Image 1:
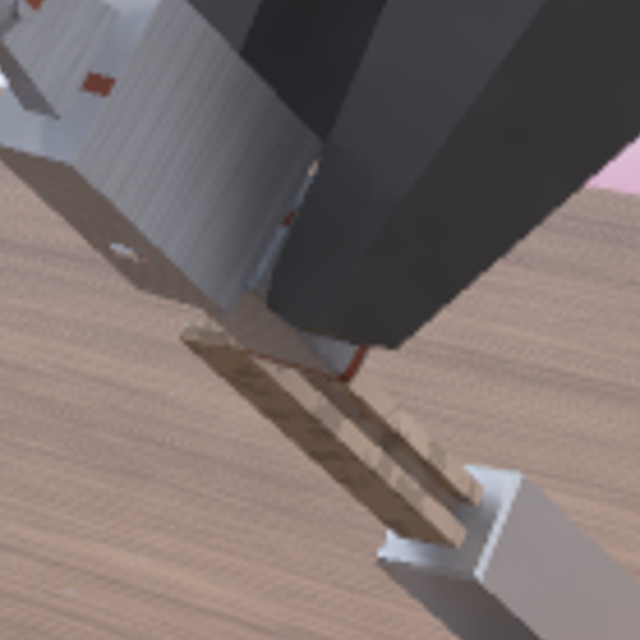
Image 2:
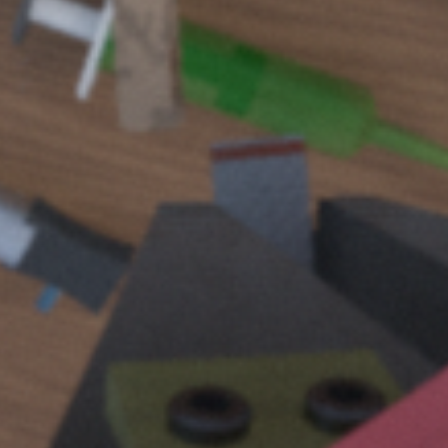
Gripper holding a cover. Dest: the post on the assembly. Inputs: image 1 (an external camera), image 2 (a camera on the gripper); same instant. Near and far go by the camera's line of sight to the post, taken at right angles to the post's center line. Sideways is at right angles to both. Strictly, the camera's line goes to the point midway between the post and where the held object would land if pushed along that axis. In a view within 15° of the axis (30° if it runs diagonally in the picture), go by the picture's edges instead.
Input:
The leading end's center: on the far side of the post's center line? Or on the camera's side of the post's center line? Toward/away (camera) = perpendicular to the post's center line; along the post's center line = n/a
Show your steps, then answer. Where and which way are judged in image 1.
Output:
Image 1: leading end at (329, 316), post at (217, 305)
Image 2: leading end at (258, 139), post at (153, 130)
Let g be the gap along the axis, d the offset away from image 1's camera, and s the offset downward in image 1
s ≈ -6.2 mm
In image 1 it looks -8.0 mm out along the axis: 0.63 g + 0.78 d + 0.01 s = -8.0
In image 2 it looks 2.0 mm out along the axis: 1.0 g + 0.02 s = 2.0
Solving: g = 2.1 mm, d = -11.9 mm
So: camera's side

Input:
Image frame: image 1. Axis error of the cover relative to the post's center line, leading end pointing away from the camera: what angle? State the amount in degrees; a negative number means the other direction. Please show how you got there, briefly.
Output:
If it were straight, the cover would be seen about 38° from end-on
It's seen about 37° from end-on
Its back end leans 38 - 37 = 1° towards the camera, so its leading end points away from the camera
So: 1

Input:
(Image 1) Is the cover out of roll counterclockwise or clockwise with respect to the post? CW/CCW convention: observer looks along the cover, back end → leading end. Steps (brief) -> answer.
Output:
Across its leading end, its midline runs from (299, 372) to (359, 260)
Matched to the post, that would run from (306, 373) to (352, 259)
So it's rolled about 7° clockwise
So: clockwise

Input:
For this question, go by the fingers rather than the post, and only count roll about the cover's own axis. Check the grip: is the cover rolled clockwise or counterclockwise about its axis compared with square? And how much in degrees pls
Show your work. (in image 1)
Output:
Across its leading end, its midline runs from (299, 372) to (359, 260)
Square in the fingers, that would run from (285, 364) to (374, 267)
So it's rolled about 18° counterclockwise
So: counterclockwise, 18°

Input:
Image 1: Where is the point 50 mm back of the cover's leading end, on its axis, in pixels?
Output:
(78, 67)

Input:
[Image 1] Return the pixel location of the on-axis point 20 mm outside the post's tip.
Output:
(116, 212)

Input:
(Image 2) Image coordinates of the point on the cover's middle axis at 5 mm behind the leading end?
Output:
(261, 179)

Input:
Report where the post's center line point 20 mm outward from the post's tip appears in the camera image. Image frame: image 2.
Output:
(161, 287)

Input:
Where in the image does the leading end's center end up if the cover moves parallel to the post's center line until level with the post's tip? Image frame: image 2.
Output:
(257, 123)

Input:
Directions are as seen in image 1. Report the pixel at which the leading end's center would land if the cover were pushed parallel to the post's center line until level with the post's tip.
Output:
(339, 325)
